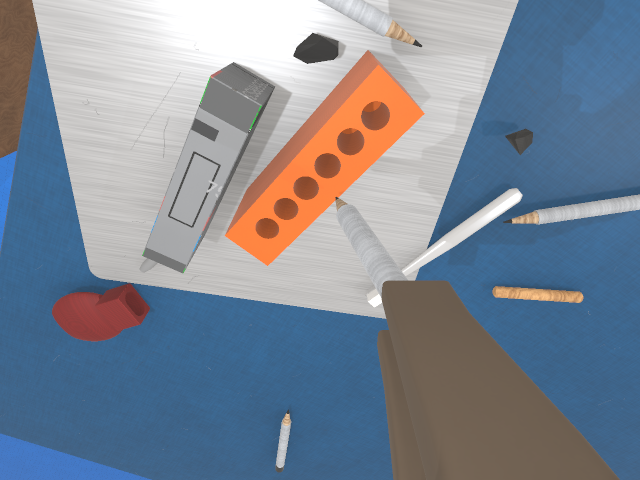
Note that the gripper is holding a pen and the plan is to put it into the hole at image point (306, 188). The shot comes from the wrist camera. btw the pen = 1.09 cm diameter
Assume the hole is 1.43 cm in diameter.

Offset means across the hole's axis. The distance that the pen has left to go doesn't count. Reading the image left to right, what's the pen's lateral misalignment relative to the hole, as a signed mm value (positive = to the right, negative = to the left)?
+16.9 mm

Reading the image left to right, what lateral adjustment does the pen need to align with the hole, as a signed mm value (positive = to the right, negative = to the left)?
-16.9 mm

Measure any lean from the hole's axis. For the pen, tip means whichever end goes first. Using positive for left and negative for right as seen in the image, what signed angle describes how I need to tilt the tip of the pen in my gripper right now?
-13°

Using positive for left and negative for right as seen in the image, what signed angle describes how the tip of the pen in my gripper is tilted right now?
13°

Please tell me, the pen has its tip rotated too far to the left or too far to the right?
Too far to the left.

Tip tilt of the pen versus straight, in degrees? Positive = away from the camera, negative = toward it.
+6°

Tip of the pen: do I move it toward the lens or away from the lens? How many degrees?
Toward the lens, 6°
